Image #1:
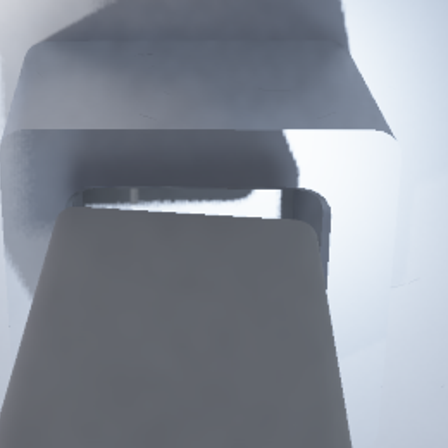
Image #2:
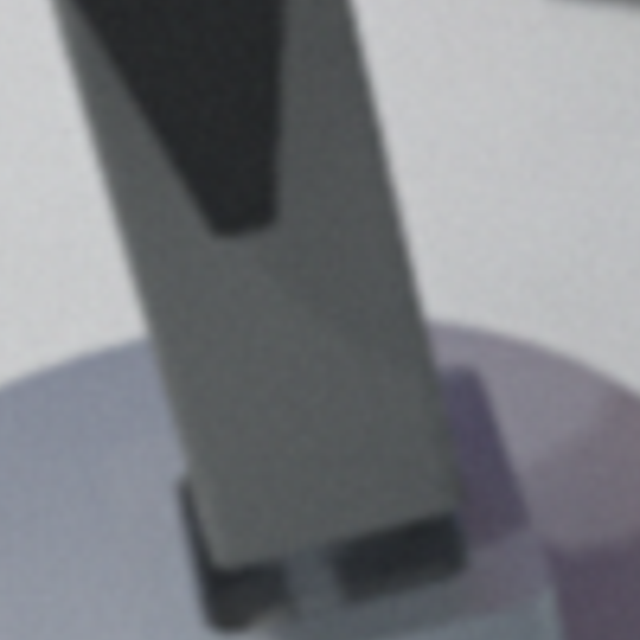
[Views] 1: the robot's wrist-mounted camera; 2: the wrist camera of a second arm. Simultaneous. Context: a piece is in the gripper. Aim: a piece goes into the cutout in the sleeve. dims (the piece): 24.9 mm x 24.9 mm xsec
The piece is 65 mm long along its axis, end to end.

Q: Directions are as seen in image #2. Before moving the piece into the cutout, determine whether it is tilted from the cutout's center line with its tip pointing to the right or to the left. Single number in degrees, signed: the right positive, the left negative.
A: 0
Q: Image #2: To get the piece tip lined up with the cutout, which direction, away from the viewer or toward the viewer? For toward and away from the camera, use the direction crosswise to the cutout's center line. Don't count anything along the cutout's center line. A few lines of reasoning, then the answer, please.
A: Image #2: tip at (324, 469), cutout at (321, 521)
Image #1: tip at (183, 321), cutout at (195, 298)
Let g be the gap along the axis, d the offset away from image #2's camera, and s the offset to the right in image #2
s ≈ 1.5 mm
In image #2 it looks 5.0 mm out along the axis: 0.76 g + 0.65 d = 5.0
In image #1 it looks -1.4 mm across the axis (right is positive): -1.0 d + 0.09 s = -1.4
Solving: g = 5.3 mm, d = 1.5 mm
So: toward
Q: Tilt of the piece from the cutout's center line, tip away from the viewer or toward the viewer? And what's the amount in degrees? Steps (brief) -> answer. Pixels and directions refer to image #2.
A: Tip at (324, 469)
20 mm back along its center line: (281, 304)
If it were straight, that would be at (285, 313)
The difference has a component of 10.7 px away from the viewer
At about 6.17 px/mm, that's 10.7 / 6.17 = 1.7 mm
Its tail end leans asin(1.7 / 20) = 5° that way, so its tip points toward the viewer
So: toward, 5°
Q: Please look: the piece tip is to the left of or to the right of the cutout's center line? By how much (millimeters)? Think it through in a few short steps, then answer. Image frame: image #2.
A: Tip at (324, 469), cutout at (321, 521)
Gap along the axis ≈ 5.2 mm
Pushed straight in, it lands at (334, 507)
Its miss has a component of 15.6 px to the right
Scale that way ≈ 10.14 px/mm
Offset = 15.6 / 10.14 = 1.5 mm
So: right, 1.5 mm
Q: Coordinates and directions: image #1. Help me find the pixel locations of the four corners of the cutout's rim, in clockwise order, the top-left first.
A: (70, 191), (325, 193), (313, 399), (77, 394)
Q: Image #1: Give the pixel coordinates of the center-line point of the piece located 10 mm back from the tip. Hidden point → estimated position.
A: (179, 401)
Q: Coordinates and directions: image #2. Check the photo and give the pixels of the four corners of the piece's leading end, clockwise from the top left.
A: (185, 433), (425, 374), (469, 506), (215, 572)
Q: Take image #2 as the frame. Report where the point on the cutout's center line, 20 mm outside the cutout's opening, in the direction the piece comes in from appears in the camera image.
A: (282, 368)
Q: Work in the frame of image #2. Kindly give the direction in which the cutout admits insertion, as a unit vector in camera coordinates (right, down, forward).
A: [0.03, 0.76, 0.65]
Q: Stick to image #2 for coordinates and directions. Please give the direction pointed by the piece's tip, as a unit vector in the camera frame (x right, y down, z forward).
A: [0.06, 0.80, 0.59]
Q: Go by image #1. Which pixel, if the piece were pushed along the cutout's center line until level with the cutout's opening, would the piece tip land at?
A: (181, 286)
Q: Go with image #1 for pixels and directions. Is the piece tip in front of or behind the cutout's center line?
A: in front
